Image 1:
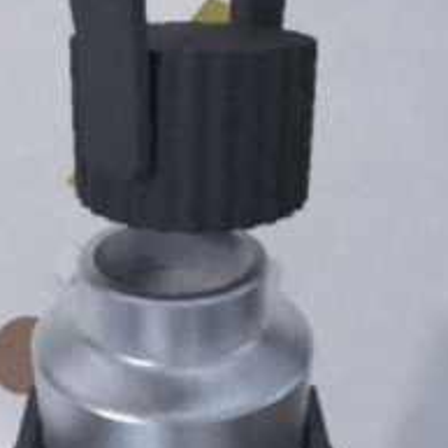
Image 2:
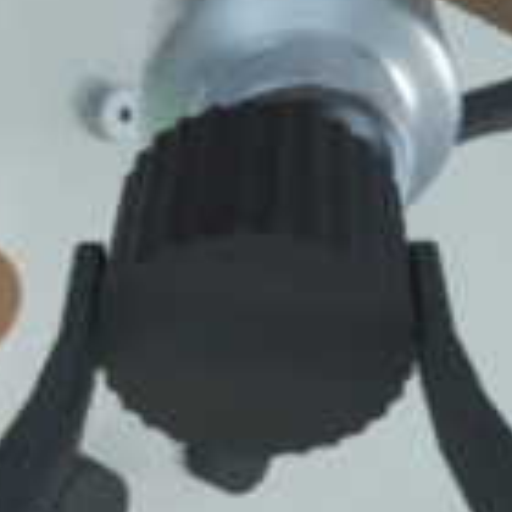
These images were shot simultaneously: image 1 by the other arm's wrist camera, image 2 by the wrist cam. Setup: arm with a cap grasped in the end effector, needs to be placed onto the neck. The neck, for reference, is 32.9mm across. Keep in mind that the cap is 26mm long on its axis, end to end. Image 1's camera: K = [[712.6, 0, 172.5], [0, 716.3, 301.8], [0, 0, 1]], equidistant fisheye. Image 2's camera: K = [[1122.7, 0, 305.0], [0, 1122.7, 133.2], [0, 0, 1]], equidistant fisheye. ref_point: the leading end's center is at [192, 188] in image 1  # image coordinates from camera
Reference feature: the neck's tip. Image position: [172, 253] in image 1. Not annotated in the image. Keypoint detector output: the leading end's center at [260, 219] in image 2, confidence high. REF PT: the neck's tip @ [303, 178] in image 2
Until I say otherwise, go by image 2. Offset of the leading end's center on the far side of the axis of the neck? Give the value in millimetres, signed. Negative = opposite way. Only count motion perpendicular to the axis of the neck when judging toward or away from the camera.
0
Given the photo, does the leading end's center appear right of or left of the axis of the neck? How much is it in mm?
Left, 6 mm
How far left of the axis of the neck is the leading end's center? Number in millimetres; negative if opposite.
6
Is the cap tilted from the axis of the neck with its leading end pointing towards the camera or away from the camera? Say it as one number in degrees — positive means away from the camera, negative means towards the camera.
-1
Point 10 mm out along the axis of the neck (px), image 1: [172, 198]
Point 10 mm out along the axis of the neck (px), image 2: [305, 220]
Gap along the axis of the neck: 10 mm
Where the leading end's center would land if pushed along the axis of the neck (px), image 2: [260, 178]
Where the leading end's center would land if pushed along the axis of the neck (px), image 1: [191, 239]
